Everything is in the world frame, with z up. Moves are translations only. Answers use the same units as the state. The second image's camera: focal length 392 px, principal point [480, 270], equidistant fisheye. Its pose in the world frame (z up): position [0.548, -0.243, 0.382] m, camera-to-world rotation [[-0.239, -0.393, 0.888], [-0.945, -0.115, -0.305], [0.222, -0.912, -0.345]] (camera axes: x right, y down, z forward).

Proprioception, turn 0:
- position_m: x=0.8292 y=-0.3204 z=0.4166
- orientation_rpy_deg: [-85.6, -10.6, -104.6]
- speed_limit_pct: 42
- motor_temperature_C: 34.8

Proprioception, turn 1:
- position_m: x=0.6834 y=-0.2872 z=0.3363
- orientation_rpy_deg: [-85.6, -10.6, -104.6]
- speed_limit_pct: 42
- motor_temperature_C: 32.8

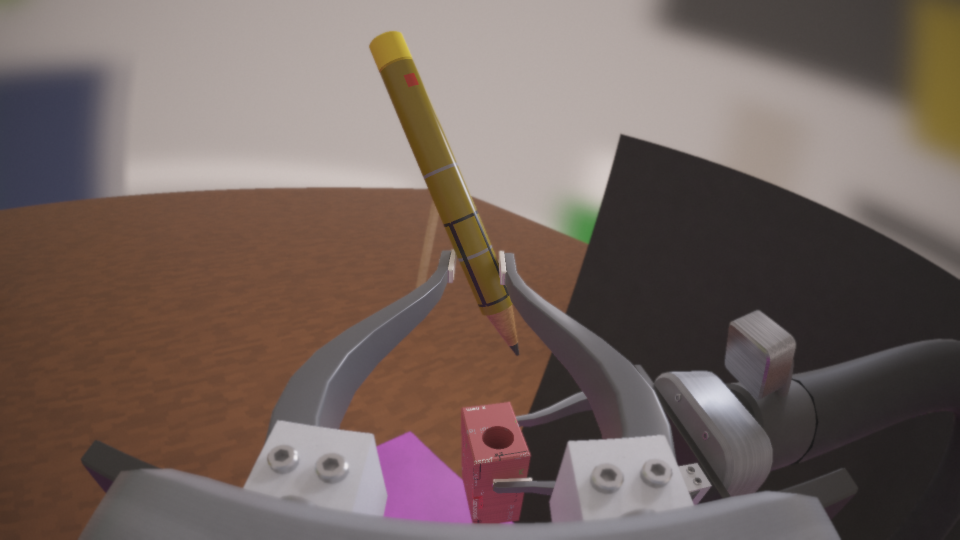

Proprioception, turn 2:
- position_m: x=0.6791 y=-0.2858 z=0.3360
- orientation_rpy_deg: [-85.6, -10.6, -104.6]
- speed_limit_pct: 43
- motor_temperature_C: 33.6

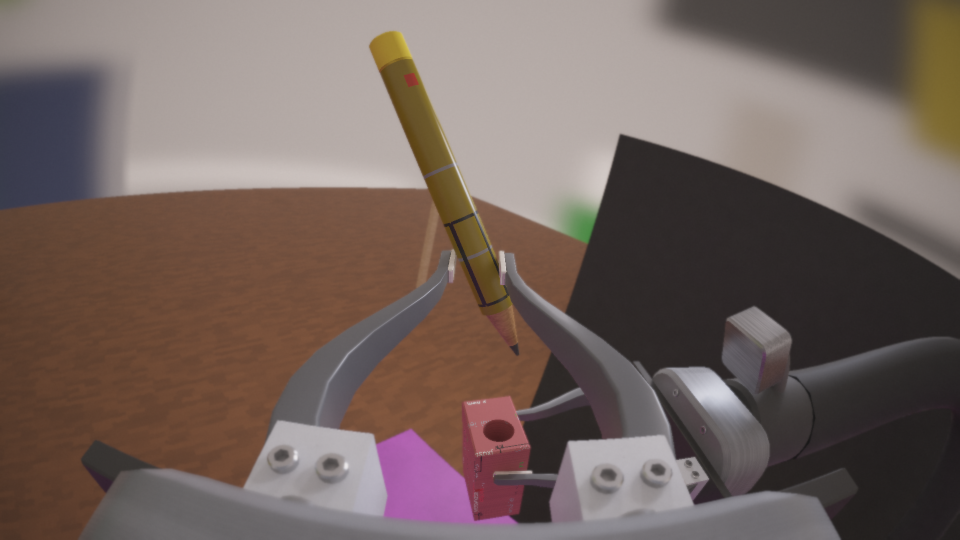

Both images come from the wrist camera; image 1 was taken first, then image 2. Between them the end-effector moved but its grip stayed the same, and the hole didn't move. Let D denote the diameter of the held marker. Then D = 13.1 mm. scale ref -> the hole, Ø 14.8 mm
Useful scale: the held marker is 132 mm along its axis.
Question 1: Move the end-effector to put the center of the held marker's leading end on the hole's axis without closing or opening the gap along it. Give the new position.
x=0.6825 y=-0.2813 z=0.3350

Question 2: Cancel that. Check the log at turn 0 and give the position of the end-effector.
x=0.8292 y=-0.3204 z=0.4166
